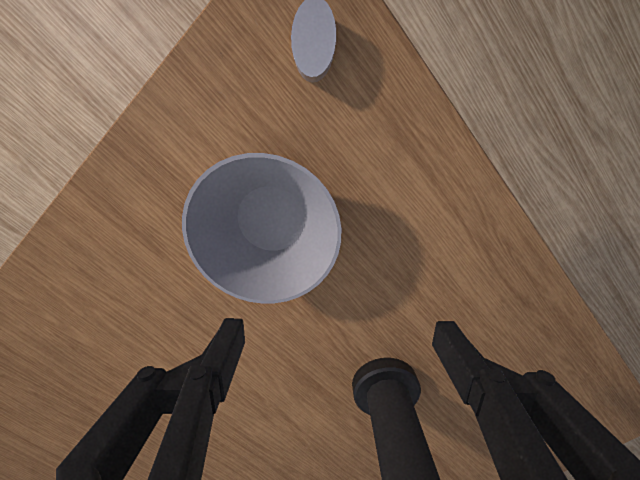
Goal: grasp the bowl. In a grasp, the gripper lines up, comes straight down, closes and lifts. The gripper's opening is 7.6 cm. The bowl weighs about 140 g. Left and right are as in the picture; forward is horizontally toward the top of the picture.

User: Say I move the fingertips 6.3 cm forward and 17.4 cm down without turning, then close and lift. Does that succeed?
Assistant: No.

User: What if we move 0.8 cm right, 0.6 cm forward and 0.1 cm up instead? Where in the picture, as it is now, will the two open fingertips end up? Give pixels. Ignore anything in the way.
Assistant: [263, 319] and [457, 321]

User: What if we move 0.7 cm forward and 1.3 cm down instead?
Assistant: [250, 298] and [424, 301]

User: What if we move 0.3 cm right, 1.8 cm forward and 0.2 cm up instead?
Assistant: [246, 294] and [449, 297]
